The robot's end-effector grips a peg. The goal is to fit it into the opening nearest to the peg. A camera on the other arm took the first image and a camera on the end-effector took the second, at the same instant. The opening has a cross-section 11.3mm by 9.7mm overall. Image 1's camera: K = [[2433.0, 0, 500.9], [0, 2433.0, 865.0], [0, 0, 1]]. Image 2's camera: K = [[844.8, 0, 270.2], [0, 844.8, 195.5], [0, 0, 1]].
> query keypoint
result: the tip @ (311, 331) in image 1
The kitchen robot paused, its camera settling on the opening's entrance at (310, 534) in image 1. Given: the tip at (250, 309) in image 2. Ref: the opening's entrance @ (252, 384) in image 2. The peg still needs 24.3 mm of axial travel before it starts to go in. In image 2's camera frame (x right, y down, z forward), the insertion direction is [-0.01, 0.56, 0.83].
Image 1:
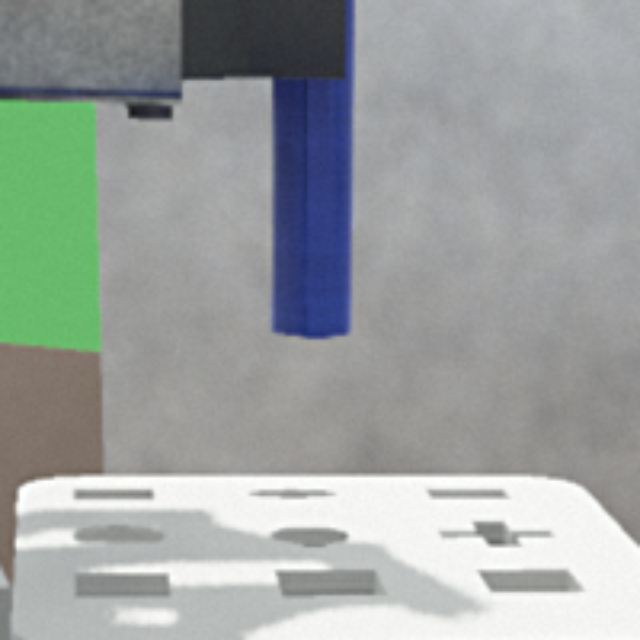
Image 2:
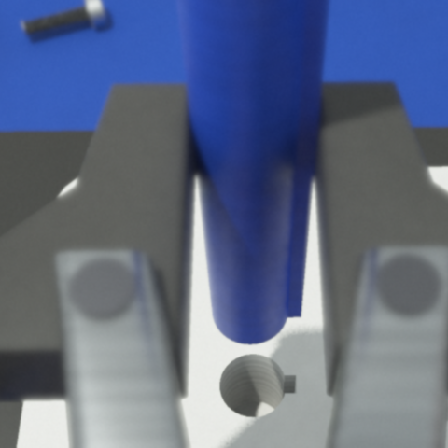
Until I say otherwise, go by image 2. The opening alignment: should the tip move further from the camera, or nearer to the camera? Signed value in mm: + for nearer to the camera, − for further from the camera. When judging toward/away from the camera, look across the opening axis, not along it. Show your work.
Image 2: tip at (250, 309), opening at (252, 384)
Image 1: tip at (311, 331), opening at (310, 534)
Let g be the gap along the axis, d the offset away from image 2's camera, and s the offset to the right in image 2
s ≈ -0.1 mm
In image 2 it looks 9.0 mm out along the axis: 0.37 g + 0.93 d = 9.0
In image 1 it looks 23.6 mm out along the axis: 0.97 g + 0.03 d - 0.23 s = 23.6
Solving: g = 24.3 mm, d = 0.0 mm
Answer: 0.0
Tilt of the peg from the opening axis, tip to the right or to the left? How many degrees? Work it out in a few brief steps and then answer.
Tip at (250, 309)
30 mm back along its center line: (246, 162)
If it were straight, that would be at (246, 162)
The difference has a component of 0.1 px to the left
At about 10.82 px/mm, that's 0.1 / 10.82 = 0.0 mm
Its back end leans asin(0.0 / 30) = 0° that way
Answer: 0 deg
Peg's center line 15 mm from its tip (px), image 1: (312, 198)
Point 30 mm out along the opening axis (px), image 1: (311, 281)
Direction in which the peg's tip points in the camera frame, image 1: [-0.03, 0.93, 0.36]
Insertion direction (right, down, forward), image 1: [-0.03, 0.93, 0.36]
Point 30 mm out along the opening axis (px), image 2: (250, 287)
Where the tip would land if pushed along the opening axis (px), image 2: (252, 384)
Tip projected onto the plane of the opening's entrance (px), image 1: (309, 534)
